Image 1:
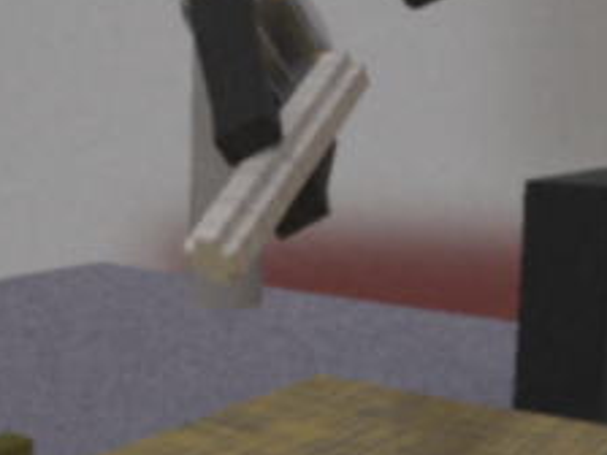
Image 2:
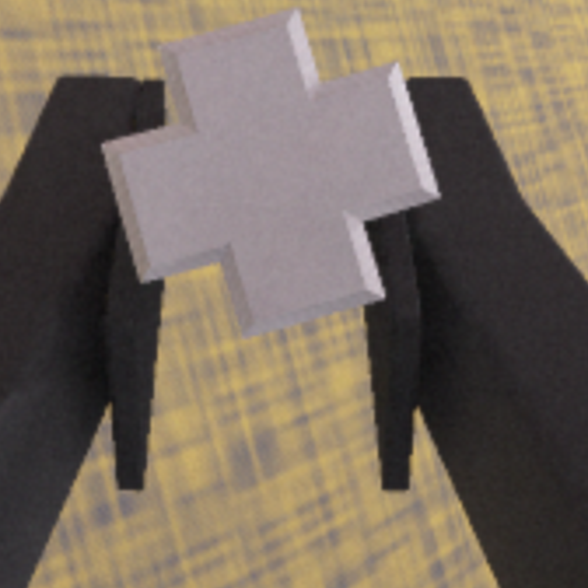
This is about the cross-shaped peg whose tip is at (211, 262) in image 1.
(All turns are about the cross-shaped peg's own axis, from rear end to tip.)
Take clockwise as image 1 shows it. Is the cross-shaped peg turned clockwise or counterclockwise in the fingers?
Clockwise
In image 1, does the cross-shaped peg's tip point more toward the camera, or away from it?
Toward
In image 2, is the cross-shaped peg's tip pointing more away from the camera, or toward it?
Away
